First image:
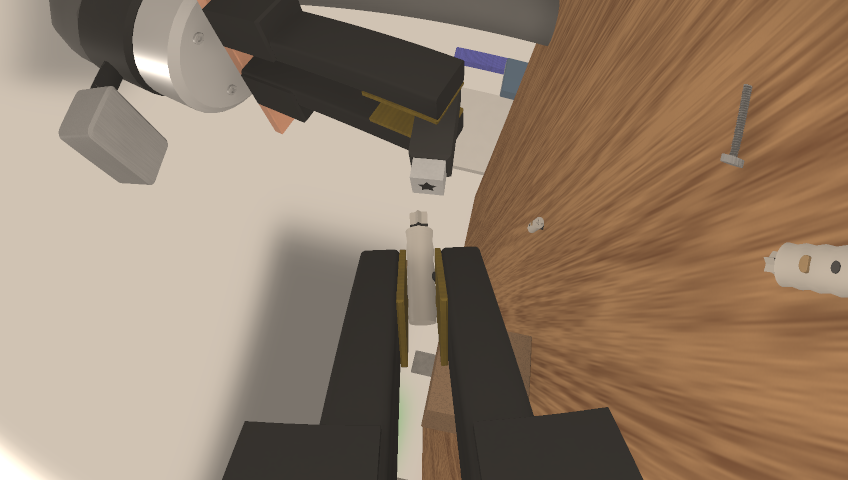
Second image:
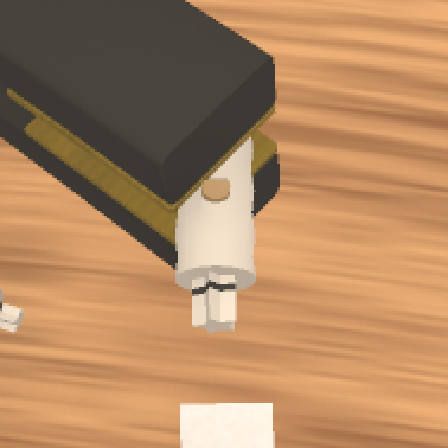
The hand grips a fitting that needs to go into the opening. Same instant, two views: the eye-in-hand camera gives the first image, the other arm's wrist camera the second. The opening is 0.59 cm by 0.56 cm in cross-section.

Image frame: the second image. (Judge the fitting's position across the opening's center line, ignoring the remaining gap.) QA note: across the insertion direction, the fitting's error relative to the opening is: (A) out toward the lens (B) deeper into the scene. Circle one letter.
A

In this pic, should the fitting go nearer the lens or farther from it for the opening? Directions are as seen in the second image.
Farther

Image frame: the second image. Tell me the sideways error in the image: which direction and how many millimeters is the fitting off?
Left, 1.0 mm

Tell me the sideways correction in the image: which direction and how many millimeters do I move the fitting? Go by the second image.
Right, 1.0 mm

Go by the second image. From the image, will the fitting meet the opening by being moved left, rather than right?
No

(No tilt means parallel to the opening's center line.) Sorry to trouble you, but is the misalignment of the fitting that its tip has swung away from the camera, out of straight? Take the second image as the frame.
No
